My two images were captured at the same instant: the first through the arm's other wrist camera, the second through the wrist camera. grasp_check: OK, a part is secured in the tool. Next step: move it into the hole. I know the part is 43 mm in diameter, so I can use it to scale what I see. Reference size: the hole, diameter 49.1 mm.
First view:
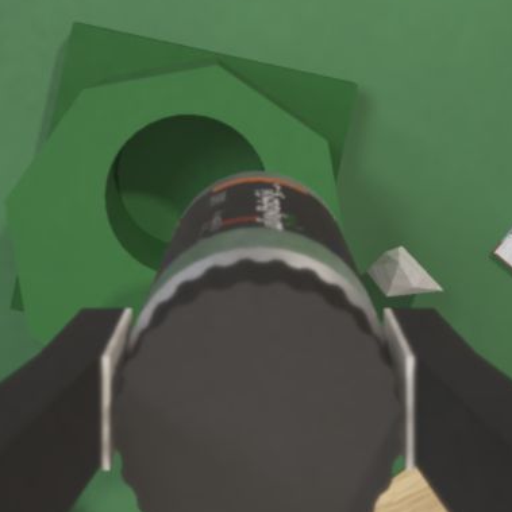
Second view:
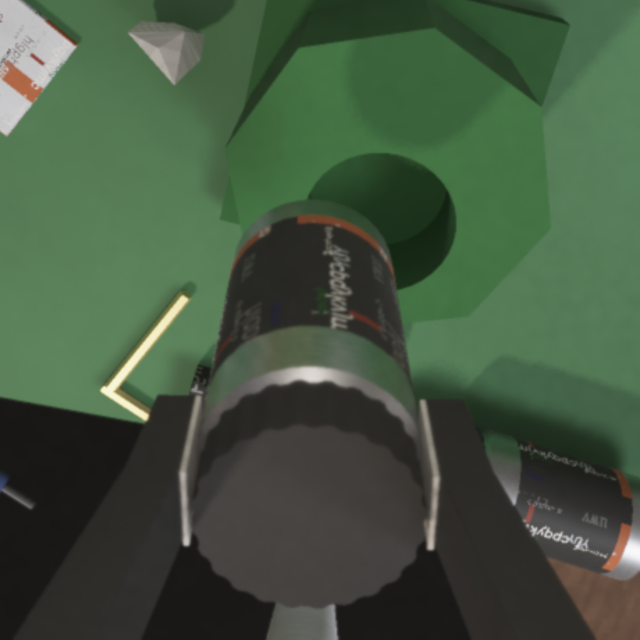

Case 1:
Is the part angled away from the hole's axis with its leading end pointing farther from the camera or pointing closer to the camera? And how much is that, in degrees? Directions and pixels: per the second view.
closer, 1°
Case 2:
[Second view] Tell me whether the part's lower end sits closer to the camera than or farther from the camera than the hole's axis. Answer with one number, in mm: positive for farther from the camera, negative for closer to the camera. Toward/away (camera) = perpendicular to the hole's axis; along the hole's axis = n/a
-5.8
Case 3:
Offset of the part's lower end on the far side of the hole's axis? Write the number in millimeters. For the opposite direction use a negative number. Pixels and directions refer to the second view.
-5.8
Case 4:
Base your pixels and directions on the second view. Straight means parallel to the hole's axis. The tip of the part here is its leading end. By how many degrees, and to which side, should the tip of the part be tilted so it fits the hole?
3° to the right
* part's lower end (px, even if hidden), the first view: (258, 255)
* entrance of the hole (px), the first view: (187, 195)
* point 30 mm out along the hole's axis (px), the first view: (184, 219)
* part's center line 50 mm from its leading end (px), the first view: (258, 328)
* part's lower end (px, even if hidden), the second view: (312, 268)
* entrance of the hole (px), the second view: (379, 224)
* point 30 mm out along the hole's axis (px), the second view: (380, 269)
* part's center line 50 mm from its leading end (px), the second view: (310, 383)
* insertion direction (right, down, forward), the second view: [0.07, -0.34, 0.94]
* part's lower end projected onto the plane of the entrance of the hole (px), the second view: (320, 204)
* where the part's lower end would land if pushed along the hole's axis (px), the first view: (249, 215)
